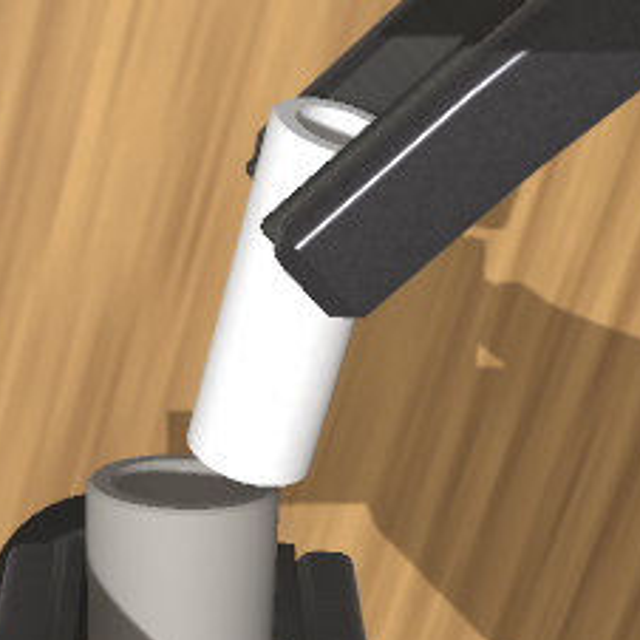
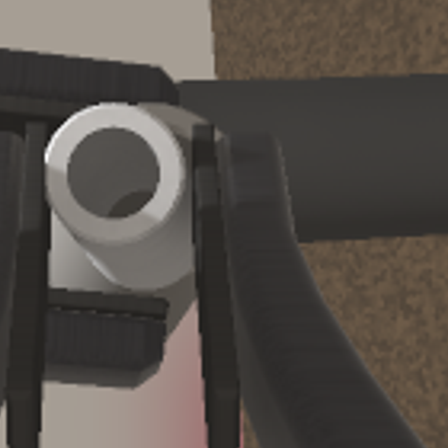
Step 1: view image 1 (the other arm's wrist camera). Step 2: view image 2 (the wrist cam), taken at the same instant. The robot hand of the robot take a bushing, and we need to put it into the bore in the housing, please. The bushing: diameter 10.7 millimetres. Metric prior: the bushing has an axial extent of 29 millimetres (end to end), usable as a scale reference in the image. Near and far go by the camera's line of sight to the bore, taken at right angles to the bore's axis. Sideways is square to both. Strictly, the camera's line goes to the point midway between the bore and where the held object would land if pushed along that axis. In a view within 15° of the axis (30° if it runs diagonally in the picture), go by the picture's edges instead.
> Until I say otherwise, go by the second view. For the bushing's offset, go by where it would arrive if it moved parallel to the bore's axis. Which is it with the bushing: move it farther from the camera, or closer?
Move it farther from the camera, 5.8 mm.

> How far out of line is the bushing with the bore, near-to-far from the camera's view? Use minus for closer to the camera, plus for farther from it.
-5.8 mm
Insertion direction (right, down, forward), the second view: [-0.27, 0.24, 0.93]
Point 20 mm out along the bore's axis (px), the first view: (187, 244)

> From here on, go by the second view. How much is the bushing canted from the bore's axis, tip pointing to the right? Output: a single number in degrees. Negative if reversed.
8

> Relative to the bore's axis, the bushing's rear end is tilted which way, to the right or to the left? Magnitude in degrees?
8 deg left
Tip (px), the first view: (248, 450)

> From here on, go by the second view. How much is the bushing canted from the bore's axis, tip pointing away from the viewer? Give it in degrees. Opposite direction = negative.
17

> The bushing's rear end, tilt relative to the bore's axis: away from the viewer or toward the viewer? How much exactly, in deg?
17 deg toward
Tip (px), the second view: (144, 229)
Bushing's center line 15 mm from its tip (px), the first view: (293, 291)
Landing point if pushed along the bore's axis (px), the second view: (137, 242)
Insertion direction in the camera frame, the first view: [-0.05, 0.90, 0.43]
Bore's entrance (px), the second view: (161, 187)
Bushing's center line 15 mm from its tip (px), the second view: (129, 202)
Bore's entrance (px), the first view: (183, 480)
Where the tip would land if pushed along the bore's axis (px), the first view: (247, 489)

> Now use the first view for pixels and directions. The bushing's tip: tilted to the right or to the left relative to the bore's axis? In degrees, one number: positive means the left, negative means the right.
12

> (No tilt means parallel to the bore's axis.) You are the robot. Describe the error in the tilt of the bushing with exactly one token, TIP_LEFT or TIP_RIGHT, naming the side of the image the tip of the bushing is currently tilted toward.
TIP_LEFT
